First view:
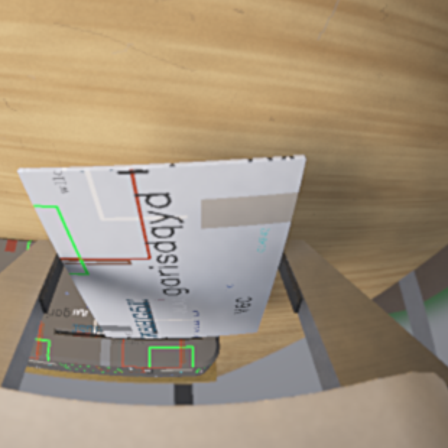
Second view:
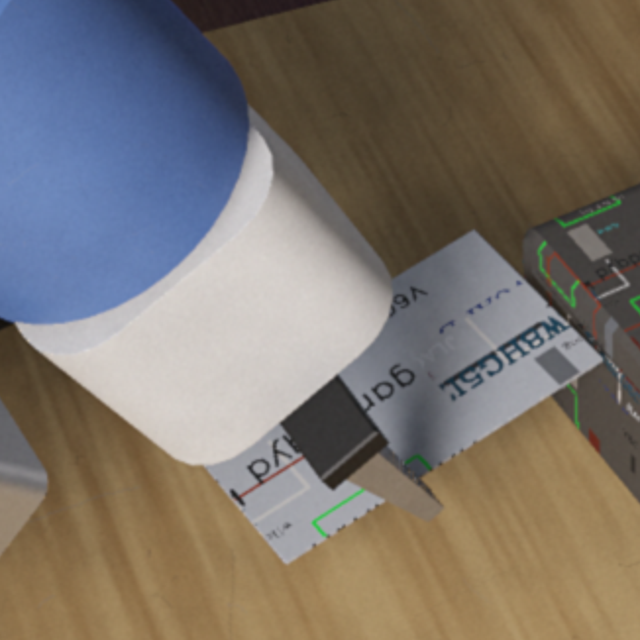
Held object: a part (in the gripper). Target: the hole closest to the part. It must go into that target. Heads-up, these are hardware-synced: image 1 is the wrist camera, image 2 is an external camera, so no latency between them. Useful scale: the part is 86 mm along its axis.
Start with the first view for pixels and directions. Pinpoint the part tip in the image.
(181, 336)
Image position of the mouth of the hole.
(127, 336)
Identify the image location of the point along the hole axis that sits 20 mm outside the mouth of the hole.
(121, 323)
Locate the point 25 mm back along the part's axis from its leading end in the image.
(177, 309)
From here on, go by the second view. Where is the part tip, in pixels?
(537, 293)
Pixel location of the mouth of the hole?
(591, 339)
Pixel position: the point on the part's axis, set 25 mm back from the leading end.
(450, 348)
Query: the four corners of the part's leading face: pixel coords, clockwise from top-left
(477, 232), (599, 354), (600, 356), (478, 235)
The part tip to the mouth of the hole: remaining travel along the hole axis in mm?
3 mm
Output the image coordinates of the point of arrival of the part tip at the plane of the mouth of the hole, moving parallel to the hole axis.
(549, 288)
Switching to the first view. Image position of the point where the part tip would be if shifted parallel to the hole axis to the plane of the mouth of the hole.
(181, 338)
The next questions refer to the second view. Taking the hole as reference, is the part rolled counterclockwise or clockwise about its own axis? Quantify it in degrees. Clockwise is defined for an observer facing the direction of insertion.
0.6° clockwise
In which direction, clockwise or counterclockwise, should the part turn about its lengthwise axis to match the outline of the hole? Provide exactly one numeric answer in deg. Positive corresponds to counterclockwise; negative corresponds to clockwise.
0.6
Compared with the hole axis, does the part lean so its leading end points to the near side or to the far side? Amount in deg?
3.6° to the near side
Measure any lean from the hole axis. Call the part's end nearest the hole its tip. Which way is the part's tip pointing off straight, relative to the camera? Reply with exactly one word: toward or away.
toward
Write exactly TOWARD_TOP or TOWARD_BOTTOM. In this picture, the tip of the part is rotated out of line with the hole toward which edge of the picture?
TOWARD_TOP
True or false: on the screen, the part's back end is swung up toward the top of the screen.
False
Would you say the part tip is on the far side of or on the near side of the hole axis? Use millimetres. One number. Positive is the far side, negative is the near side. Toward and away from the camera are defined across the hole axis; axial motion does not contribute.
12
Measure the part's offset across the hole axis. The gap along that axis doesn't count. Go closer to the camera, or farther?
Closer.
